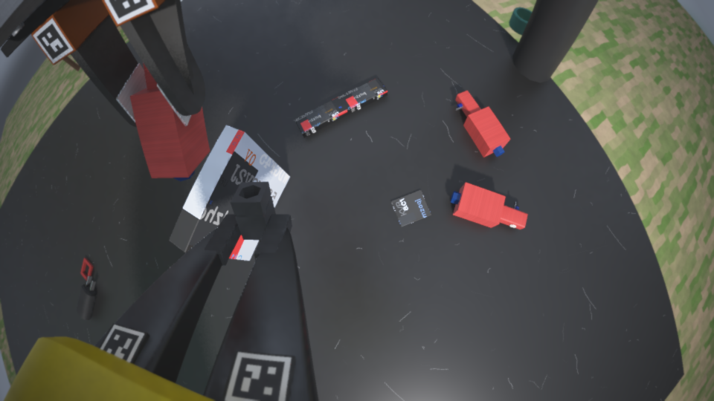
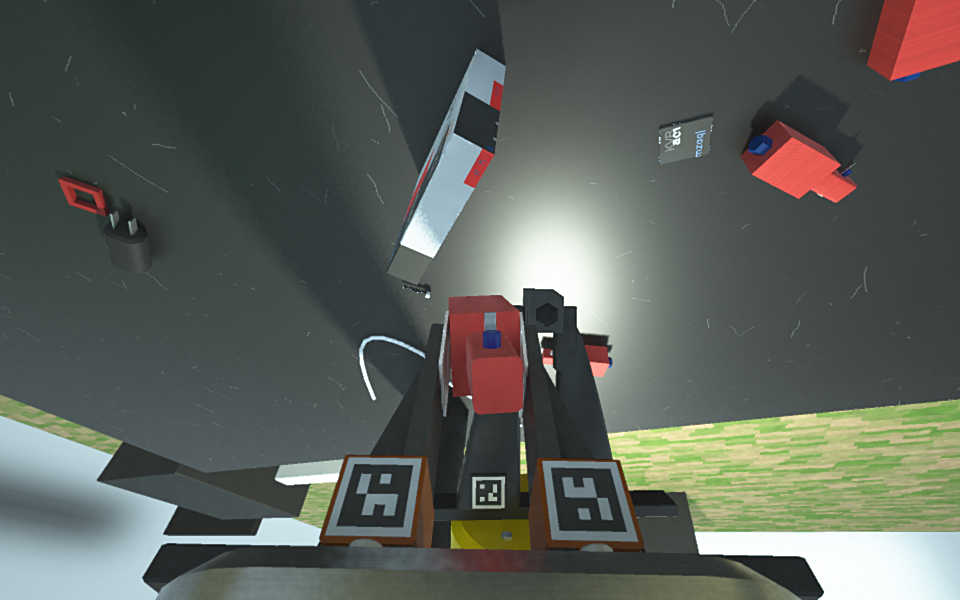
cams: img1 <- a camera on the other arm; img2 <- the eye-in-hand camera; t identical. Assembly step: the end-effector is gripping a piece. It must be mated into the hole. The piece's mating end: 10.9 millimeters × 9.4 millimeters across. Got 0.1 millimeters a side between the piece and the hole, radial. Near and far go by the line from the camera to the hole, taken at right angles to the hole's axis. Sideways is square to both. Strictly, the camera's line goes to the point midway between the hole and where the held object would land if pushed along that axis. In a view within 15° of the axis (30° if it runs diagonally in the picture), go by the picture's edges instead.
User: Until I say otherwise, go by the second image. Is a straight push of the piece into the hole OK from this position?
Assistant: No. Tilt the piece's back end 3° left and 3° down in the image, pivoting on its tip. Twist it 2° clockwise, as seen from its back end. Shift the piece 32 mm right and 1 mm up in the image. Then guide it straight in.
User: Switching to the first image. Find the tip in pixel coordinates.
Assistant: [184, 175]
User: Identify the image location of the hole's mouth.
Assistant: [249, 191]
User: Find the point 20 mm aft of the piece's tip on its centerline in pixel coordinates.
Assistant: [175, 137]
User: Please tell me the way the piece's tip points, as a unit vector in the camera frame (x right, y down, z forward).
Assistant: [-0.05, 0.82, 0.57]
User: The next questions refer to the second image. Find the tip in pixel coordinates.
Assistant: [474, 324]
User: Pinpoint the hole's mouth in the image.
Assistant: [547, 314]
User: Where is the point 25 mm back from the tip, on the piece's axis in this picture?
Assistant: [480, 338]
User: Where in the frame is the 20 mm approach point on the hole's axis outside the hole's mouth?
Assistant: [557, 326]
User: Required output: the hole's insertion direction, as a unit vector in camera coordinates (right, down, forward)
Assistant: [-0.04, -0.18, 0.98]
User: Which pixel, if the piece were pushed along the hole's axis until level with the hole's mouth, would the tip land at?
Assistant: [474, 318]
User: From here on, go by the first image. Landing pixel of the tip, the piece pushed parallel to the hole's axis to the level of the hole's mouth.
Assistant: [191, 194]
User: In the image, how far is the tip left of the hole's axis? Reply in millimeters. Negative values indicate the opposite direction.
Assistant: 28
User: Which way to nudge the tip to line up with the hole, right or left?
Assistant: Right
